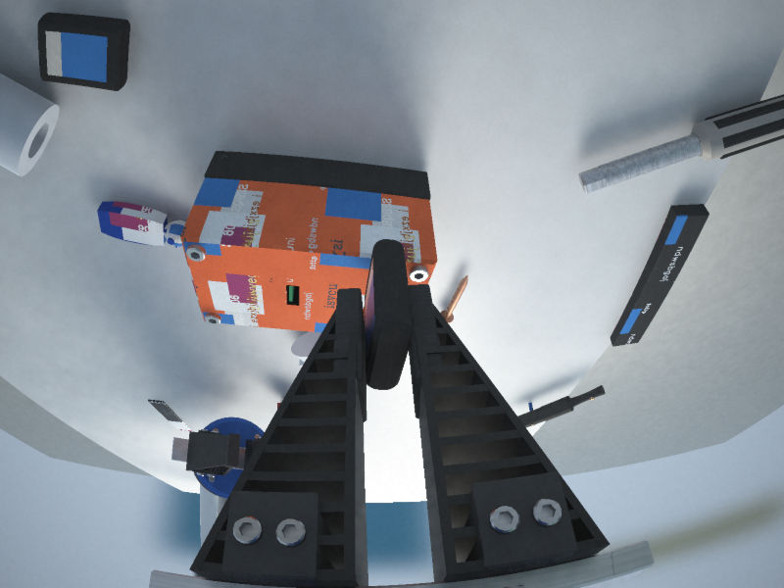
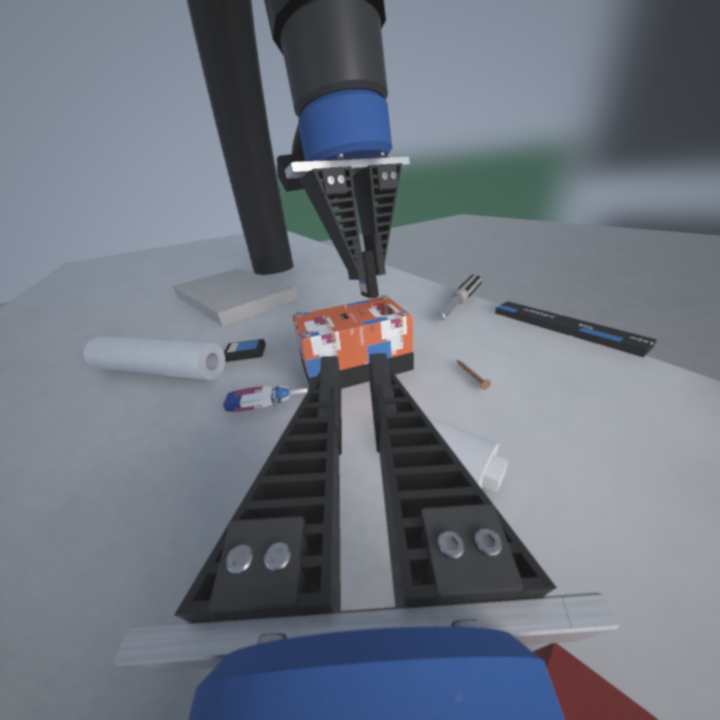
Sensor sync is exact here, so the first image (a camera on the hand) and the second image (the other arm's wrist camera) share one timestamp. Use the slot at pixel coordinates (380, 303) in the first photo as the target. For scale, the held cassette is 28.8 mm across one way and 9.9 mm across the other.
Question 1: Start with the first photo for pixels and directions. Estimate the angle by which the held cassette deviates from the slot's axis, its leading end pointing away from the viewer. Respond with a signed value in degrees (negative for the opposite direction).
12

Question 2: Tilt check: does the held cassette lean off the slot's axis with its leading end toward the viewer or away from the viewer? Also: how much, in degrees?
12° away

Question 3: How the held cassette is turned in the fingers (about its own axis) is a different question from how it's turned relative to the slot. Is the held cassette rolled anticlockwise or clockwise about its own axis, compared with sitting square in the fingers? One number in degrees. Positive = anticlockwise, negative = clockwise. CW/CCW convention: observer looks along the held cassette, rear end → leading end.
-11

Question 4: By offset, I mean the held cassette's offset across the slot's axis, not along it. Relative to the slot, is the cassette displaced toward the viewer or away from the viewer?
Toward the viewer

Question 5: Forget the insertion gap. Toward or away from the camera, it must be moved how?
Away from the camera

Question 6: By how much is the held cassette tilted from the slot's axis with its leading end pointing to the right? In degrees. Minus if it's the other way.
-1

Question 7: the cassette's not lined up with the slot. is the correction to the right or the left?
to the left

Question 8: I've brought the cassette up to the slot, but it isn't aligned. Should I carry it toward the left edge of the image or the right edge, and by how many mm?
The left edge, 1.1 mm
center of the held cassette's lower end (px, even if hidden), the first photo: (383, 272)
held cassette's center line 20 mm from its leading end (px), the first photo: (385, 314)
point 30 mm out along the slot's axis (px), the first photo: (381, 374)
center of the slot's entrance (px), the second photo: (382, 308)
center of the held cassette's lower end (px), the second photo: (369, 296)
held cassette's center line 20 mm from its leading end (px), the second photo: (366, 273)
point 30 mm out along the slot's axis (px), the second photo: (380, 272)
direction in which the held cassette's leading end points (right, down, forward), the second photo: [0.16, 0.92, 0.35]
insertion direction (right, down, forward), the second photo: [0.09, 0.85, 0.52]
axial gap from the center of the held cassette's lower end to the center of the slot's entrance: 3.7 mm
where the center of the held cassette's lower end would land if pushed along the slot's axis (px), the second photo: (370, 300)
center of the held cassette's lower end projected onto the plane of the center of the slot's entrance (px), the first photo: (382, 264)
